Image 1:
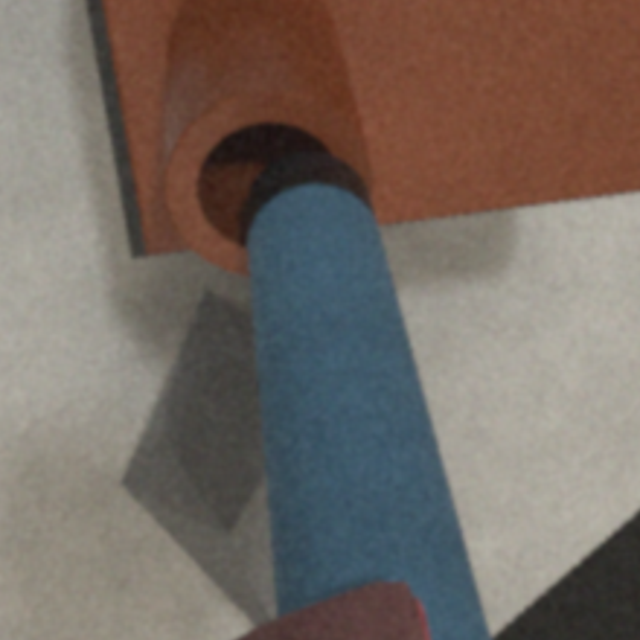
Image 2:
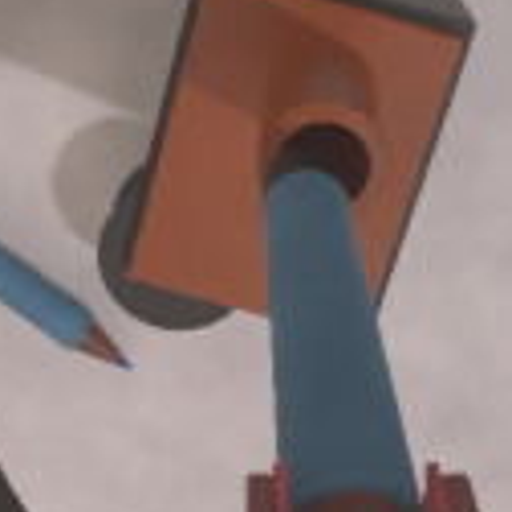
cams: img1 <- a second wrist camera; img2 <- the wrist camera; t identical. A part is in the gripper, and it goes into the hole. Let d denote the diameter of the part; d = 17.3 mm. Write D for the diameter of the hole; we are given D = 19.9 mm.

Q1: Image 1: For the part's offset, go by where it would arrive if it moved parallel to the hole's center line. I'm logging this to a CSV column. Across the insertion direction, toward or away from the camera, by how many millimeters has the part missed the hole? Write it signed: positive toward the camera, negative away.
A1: -3.4

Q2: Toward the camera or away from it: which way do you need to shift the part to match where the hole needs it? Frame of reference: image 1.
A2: Toward

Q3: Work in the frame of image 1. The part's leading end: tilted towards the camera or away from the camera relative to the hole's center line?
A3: away

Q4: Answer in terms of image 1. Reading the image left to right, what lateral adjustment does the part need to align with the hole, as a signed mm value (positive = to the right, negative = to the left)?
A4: -4.9 mm
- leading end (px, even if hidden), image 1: [307, 206]
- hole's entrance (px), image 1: [269, 187]
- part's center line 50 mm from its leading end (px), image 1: [342, 408]
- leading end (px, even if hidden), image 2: [302, 183]
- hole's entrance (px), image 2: [323, 166]
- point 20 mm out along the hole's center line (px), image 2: [325, 208]
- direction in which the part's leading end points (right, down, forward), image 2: [0.00, -0.26, 0.97]
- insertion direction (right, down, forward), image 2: [0.07, -0.24, 0.97]
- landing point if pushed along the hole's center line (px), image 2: [302, 182]
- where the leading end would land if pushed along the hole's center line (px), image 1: [307, 204]
